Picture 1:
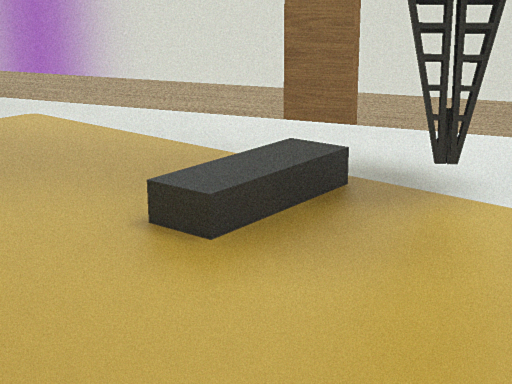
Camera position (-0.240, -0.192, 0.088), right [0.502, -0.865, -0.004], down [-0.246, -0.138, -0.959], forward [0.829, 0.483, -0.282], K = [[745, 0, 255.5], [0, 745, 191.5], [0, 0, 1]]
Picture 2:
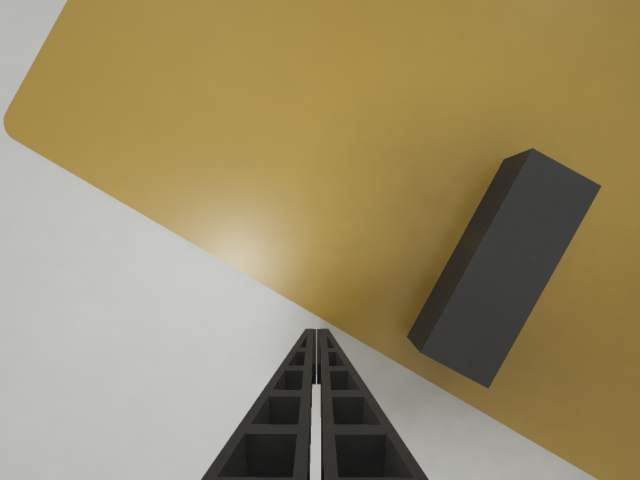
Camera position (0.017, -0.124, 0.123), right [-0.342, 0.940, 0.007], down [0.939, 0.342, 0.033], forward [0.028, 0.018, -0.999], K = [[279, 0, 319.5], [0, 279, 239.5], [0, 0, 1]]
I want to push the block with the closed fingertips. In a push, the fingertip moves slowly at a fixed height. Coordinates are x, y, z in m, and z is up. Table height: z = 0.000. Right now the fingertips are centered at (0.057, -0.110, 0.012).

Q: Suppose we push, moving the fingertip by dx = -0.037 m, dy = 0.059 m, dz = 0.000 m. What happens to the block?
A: It slides, and turns counterclockwise by about 25° (seen from above).
